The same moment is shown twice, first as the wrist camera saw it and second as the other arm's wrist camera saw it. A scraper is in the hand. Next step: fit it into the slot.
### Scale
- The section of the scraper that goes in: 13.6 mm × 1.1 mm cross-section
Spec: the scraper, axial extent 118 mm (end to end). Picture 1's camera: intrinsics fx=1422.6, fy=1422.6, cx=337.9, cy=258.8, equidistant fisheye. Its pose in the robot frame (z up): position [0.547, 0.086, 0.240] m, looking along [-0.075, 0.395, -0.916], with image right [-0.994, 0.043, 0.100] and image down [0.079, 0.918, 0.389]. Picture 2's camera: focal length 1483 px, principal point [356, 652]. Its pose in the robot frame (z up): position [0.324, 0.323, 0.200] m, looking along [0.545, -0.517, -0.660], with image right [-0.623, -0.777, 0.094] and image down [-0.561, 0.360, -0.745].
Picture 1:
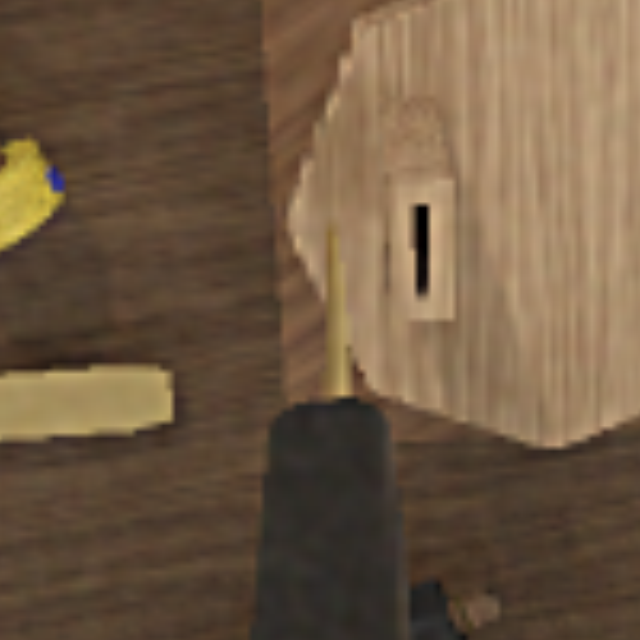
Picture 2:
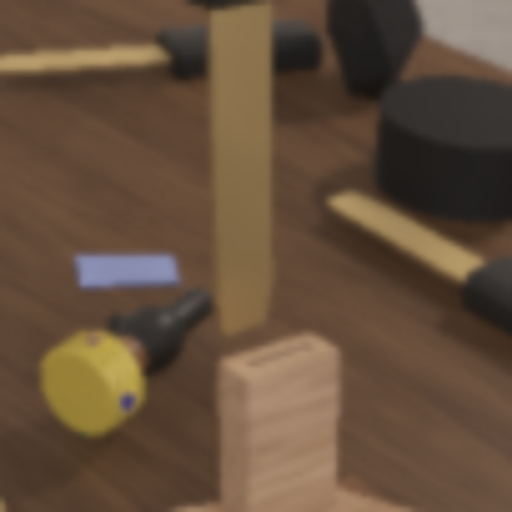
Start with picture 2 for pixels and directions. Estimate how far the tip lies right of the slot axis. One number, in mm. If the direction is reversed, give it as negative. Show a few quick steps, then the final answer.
Tip at [244, 328], slot at [279, 355]
Gap along the axis ≈ 0.8 mm
Pushed straight in, it lands at [244, 332]
Its miss has a component of 34.5 px left
Scale that way ≈ 5.16 px/mm
Offset = 34.5 / 5.16 = 6.7 mm
=> -6.7
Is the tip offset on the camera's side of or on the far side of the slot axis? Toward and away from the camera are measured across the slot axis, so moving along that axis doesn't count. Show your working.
Picture 2: tip at [244, 328], slot at [279, 355]
Picture 1: tip at [337, 254], slot at [421, 252]
Let g be the gap along the axis, d the offset away from picture 2's camera, and s the offset to the right in picture 2
s ≈ -6.7 mm
In picture 2 it looks 5.1 mm out along the axis: 0.9 g + 0.43 d + 0.01 s = 5.1
In picture 1 it looks -1.3 mm out along the axis: 0.39 g - 0.61 d - 0.68 s = -1.3
Solving: g = 0.9 mm, d = 10.2 mm
=> far side
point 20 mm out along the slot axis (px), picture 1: [430, 312]
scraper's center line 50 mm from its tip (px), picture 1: [337, 430]
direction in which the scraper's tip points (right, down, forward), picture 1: [0.00, -0.40, 0.92]
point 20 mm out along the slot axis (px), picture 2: [279, 255]
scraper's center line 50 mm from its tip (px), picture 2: [240, 64]
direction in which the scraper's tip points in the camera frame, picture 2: [-0.03, 0.80, 0.60]
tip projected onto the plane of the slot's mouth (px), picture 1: [337, 252]
